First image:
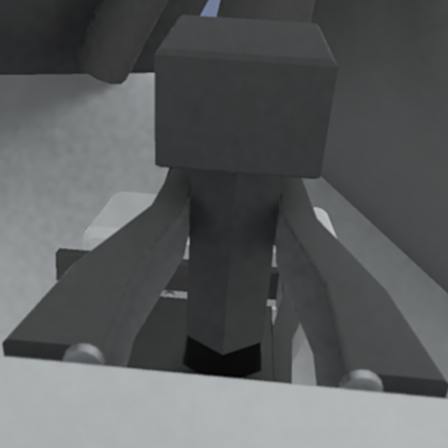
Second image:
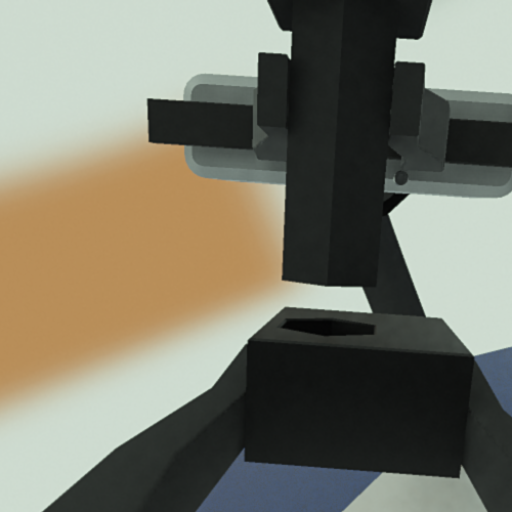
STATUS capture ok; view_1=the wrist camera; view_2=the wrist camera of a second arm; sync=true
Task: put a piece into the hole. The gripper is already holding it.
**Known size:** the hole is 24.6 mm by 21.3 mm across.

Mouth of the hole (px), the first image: (222, 349)
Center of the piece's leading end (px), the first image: (225, 322)
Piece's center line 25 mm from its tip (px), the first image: (231, 248)
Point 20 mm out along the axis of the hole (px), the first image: (226, 296)
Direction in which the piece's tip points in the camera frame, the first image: [-0.05, 0.88, 0.47]
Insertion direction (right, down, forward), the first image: [-0.05, 0.88, 0.47]
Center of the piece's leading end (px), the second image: (330, 281)
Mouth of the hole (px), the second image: (328, 326)
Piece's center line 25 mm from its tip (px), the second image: (337, 165)
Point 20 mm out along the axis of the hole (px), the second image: (333, 238)
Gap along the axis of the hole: 10.4 mm
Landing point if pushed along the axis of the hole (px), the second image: (328, 326)
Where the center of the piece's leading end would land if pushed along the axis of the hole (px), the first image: (223, 349)

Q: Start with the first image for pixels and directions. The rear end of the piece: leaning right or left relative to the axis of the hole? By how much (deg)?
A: 0 degrees

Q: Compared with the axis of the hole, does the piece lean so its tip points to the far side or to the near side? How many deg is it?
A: 0 degrees

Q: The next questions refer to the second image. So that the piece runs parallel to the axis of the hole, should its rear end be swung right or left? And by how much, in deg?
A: 0 degrees
